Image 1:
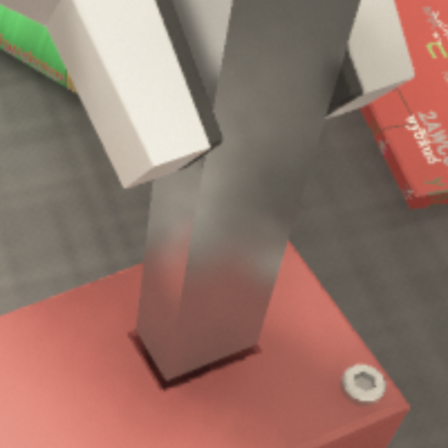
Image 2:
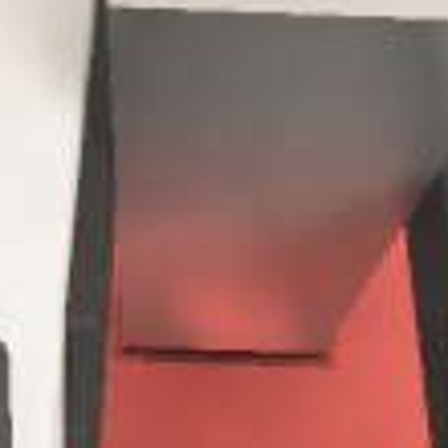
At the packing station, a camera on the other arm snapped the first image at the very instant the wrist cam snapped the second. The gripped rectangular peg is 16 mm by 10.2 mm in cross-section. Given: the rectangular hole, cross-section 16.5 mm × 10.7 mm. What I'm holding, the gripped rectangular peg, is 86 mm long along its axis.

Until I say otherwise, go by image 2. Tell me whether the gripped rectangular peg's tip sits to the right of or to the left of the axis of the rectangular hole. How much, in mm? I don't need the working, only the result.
0.2 mm left

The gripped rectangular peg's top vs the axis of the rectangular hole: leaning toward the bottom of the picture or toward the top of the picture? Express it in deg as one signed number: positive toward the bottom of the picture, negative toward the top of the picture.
0
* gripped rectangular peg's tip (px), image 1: [196, 336]
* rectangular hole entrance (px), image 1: [194, 342]
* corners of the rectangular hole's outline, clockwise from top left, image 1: [132, 334], [223, 299], [257, 350], [163, 388]
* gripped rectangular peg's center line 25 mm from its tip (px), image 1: [217, 236]
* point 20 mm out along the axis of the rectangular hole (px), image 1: [209, 265]
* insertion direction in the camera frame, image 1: [-0.01, 0.54, 0.84]
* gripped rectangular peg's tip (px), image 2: [224, 282]
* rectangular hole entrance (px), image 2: [226, 284]
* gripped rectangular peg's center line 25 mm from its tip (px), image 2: [240, 217]
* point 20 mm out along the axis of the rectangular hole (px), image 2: [239, 235]
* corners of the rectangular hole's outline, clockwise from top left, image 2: [130, 212], [326, 219], [326, 358], [123, 351]
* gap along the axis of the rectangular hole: 1.4 mm
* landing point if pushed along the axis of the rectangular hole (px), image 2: [224, 285]
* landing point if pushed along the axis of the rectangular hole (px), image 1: [195, 341]
